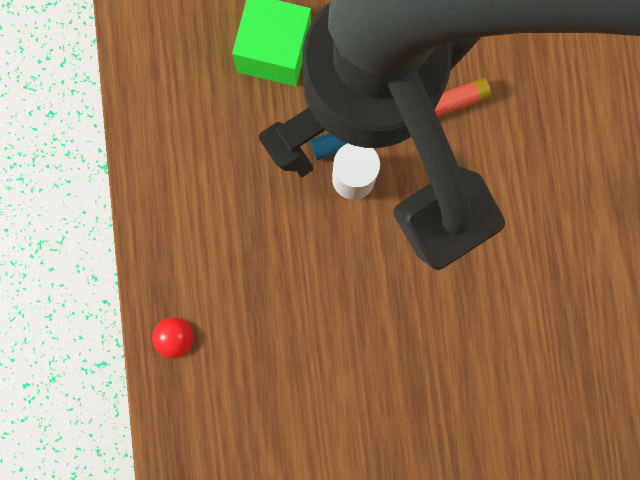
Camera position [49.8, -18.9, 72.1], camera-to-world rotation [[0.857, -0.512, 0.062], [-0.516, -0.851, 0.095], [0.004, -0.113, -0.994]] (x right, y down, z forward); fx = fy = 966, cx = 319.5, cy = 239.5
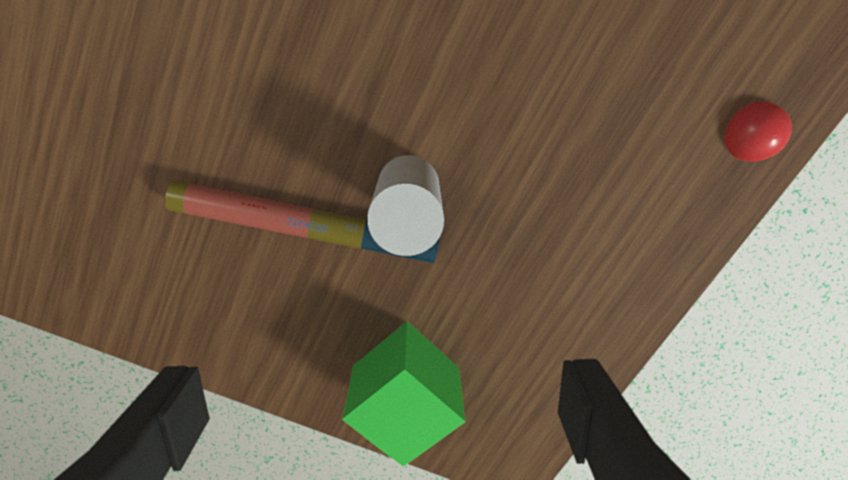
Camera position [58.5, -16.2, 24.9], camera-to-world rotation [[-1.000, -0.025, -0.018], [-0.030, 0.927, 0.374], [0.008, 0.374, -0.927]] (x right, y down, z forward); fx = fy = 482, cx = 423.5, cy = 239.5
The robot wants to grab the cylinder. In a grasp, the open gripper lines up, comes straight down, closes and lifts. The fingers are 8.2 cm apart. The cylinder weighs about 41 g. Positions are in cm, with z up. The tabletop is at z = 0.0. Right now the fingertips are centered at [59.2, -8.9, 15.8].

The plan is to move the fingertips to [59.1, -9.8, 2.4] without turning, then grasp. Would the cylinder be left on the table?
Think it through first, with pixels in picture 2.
Open fingertips: [318, 191] and [488, 188]
Their height above the table: 2.4 cm
Way in: clear.
The fingers overlap it by 3.2 cm from their tips.
Width at the pads: 3.2 cm
Once gripped, the pads press on it head-on.
Weight: about 41 g
Center of mass: [407, 201], 0.5 cm horizontally from the middle of where it's gripped
The pads can hold that.
Answer: No.

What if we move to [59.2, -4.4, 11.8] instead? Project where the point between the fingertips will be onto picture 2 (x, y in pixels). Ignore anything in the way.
[391, 417]

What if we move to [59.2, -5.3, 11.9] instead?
[391, 395]

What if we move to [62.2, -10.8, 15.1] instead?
[251, 298]

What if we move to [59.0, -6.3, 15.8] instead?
[387, 471]

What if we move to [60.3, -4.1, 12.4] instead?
[356, 436]

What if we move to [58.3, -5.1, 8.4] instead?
[416, 342]
